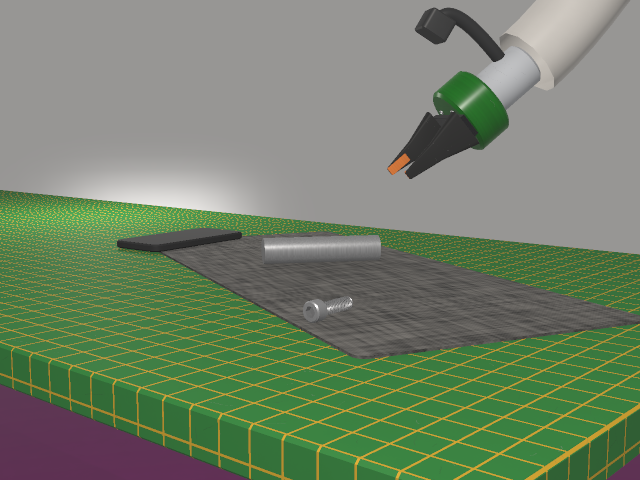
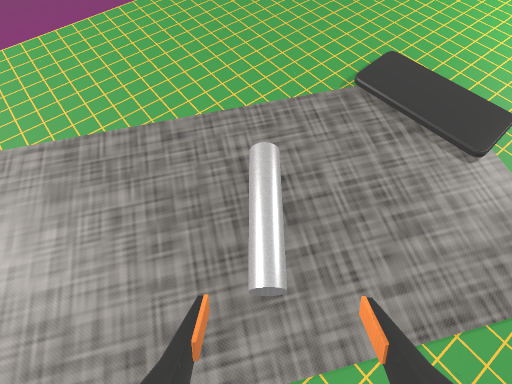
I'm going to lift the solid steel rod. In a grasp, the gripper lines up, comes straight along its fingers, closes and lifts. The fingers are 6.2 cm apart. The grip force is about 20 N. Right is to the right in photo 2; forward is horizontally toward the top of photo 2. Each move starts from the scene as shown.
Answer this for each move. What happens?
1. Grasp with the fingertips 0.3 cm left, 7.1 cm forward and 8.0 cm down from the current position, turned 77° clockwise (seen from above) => A finger hits the solid steel rod on the way in.
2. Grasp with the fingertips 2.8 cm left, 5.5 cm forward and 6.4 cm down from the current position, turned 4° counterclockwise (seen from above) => A finger hits the solid steel rod on the way in.
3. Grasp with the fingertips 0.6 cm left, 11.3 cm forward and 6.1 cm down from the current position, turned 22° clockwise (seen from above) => It slips out of the fingers as they lift.
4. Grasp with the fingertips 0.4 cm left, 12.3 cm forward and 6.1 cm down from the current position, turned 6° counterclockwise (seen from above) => It slips out of the fingers as they lift.
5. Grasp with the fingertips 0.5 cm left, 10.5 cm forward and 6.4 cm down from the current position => It slips out of the fingers as they lift.
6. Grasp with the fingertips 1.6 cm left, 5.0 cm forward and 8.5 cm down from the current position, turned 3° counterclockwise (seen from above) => A finger hits the table on the way in.
